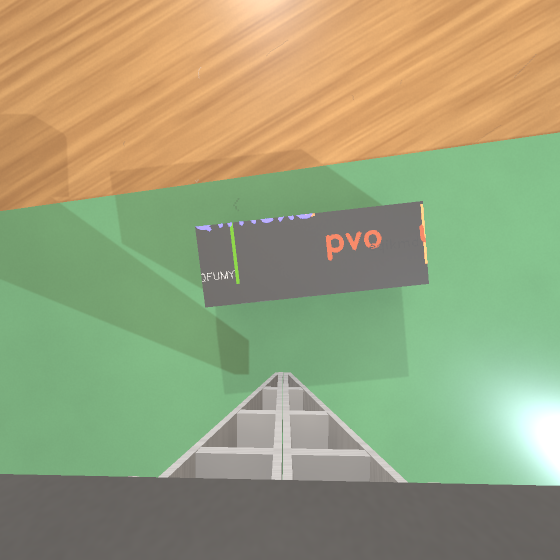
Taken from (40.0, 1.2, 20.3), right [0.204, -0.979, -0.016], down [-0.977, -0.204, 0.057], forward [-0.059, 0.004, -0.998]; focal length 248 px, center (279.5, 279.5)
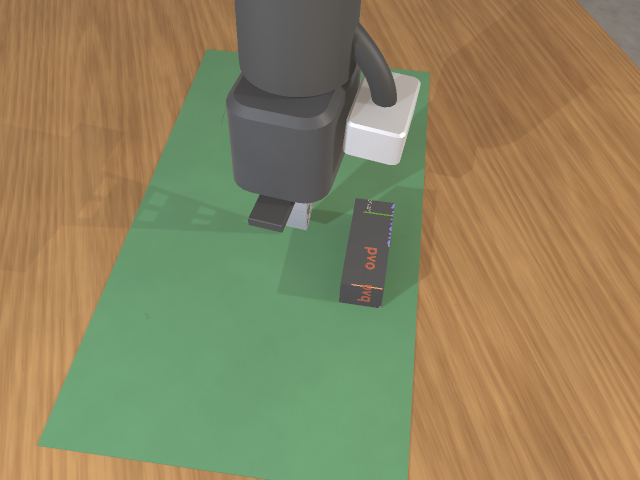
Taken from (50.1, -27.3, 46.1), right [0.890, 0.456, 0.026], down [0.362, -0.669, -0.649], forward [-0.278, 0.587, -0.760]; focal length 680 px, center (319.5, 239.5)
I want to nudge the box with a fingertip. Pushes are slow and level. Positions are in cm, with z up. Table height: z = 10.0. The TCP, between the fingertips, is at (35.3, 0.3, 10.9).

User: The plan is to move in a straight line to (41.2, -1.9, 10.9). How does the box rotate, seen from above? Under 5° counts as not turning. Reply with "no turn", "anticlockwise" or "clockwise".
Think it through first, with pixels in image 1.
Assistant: The push goes from (282, 390) to (371, 251).
In image 1, it goes mostly up.
The center of mass is at (308, 256).
The push's line passes right of the center of mass.
Pushing up, right of the center of mass, turns it counterclockwise.
Answer: anticlockwise

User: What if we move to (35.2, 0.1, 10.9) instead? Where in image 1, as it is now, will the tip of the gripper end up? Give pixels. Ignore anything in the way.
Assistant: (286, 392)
